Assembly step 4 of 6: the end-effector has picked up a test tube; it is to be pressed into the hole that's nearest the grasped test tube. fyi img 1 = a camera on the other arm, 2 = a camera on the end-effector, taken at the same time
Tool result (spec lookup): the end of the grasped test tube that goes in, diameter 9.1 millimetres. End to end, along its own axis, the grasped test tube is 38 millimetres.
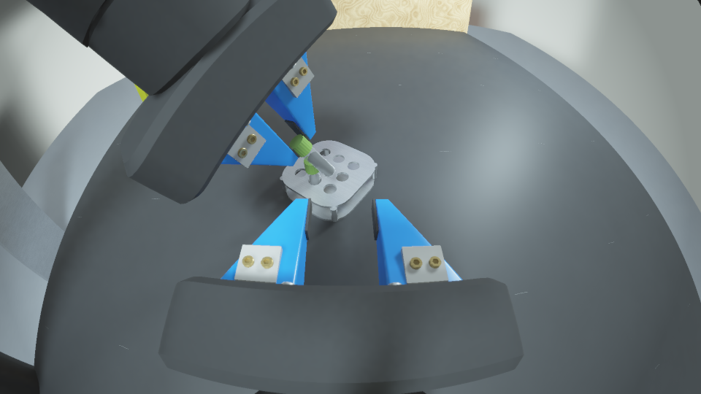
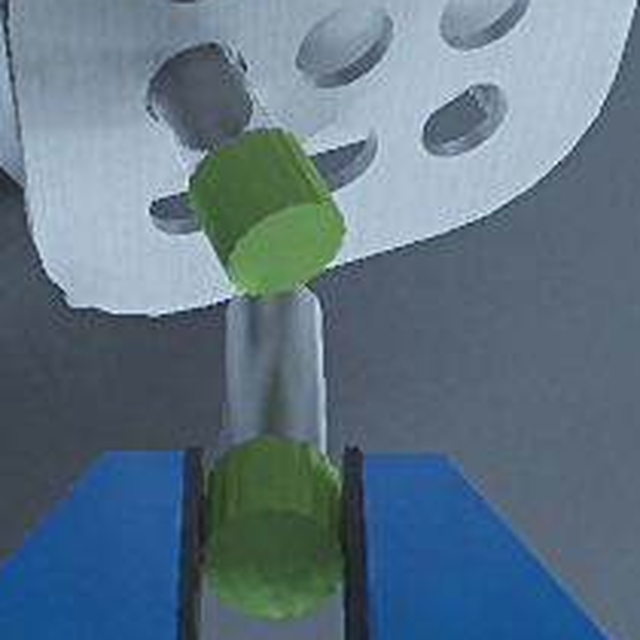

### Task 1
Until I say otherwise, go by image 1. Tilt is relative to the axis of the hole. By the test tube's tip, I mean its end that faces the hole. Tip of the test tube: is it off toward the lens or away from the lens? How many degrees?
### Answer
Away from the lens, 3°

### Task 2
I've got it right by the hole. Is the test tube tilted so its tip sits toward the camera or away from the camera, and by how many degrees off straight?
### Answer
Tip away from the camera, 3°

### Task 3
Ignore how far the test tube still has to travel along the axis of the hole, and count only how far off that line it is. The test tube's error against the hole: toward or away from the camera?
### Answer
Away

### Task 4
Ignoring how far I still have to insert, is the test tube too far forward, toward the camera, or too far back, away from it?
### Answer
It's too far back.

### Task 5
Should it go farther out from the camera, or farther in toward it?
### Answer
Farther in toward the camera, 1.0 mm.

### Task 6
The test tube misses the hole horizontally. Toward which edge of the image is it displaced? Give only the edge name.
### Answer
right

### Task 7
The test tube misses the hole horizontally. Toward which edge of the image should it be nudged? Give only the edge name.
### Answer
left

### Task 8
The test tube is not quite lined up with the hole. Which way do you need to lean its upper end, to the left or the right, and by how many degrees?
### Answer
To the right, 31°

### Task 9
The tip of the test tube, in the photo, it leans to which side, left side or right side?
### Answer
right
